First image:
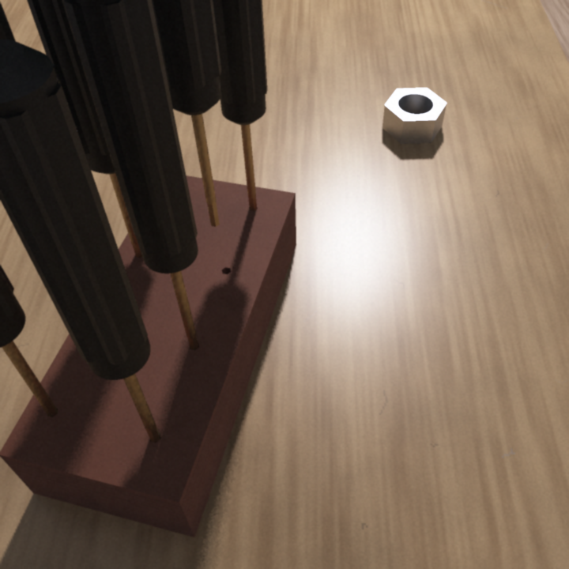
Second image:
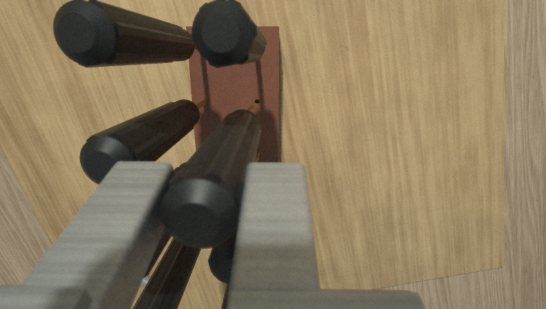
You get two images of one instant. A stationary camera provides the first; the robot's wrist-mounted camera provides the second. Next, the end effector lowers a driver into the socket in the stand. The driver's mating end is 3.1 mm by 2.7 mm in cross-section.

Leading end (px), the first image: [215, 224]
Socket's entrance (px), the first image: [226, 270]
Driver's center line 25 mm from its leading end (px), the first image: [204, 162]
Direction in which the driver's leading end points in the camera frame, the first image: [0.03, 0.63, 0.78]
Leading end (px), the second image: [252, 107]
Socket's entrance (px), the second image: [257, 101]
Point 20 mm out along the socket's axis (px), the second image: [254, 106]
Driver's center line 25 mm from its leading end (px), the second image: [247, 116]
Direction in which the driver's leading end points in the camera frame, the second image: [0.02, -0.31, 0.95]
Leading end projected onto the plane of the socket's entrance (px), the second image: [255, 101]
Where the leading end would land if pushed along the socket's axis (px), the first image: [222, 270]
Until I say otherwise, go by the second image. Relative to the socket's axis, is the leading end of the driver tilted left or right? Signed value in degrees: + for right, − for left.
0
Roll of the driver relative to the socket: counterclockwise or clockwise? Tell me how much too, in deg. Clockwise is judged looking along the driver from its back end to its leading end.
Unclear from this view: probably between 8 degrees clockwise and 26 degrees counterclockwise. I'd look again from closer, or from another side.
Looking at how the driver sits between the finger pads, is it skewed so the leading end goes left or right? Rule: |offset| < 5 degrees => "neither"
neither
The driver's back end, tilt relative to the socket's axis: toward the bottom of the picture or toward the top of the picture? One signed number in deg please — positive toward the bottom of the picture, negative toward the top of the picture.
0
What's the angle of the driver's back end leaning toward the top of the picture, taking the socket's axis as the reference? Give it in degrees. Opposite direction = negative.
0
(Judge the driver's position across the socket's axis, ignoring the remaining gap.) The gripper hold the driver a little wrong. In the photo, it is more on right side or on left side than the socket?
Left side
